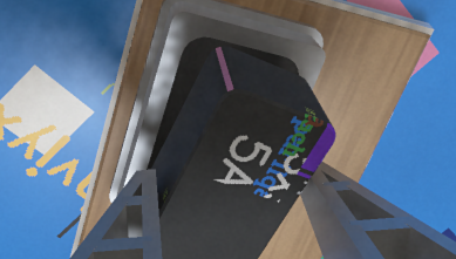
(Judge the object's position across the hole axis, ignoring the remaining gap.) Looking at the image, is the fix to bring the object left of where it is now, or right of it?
The fix is to bring it left.
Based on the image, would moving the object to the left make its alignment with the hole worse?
No
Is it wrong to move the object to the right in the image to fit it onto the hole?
Yes
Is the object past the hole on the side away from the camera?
Yes
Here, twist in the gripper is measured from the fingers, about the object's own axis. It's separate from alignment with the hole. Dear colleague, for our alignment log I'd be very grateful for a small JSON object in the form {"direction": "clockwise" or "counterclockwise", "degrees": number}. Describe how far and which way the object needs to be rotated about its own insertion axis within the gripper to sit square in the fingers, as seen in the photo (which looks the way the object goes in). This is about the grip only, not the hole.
{"direction": "counterclockwise", "degrees": 26.0}
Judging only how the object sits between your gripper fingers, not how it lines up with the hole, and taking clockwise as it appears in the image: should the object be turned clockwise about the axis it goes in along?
No
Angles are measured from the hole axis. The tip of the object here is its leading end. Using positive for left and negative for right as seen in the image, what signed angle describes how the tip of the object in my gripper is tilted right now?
-1.6°
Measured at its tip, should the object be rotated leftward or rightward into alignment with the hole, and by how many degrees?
Leftward, 1.6°
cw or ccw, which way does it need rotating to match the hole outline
ccw
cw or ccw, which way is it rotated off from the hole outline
cw
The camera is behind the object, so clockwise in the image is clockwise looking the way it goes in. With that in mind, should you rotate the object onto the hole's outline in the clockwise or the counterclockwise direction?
Rotate it in the counterclockwise direction.
